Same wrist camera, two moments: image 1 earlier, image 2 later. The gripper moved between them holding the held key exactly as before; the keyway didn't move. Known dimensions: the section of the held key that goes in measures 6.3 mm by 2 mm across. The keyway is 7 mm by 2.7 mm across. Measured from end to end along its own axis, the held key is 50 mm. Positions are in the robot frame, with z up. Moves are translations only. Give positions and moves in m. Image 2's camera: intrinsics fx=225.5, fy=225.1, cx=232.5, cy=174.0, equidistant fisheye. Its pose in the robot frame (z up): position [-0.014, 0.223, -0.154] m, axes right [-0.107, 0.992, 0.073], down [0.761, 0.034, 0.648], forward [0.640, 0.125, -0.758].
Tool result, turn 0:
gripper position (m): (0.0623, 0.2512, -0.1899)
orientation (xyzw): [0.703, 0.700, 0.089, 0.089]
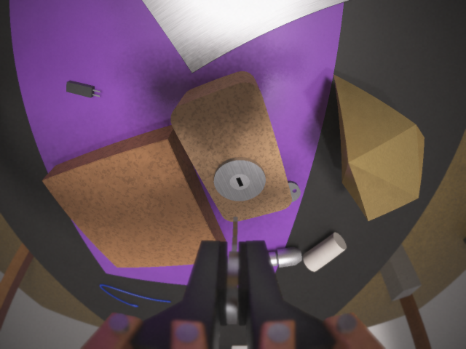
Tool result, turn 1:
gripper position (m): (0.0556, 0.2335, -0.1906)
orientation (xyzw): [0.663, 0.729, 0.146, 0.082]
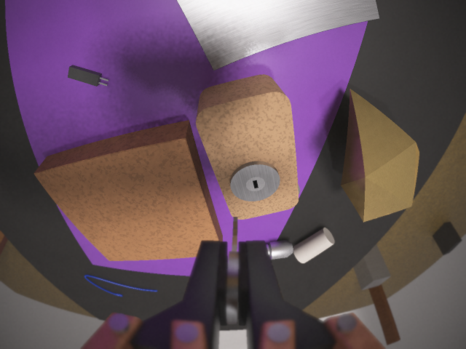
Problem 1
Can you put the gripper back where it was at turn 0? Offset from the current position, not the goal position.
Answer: (0.0067, 0.0177, 0.0007)
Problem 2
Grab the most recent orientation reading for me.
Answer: [0.663, 0.729, 0.146, 0.082]
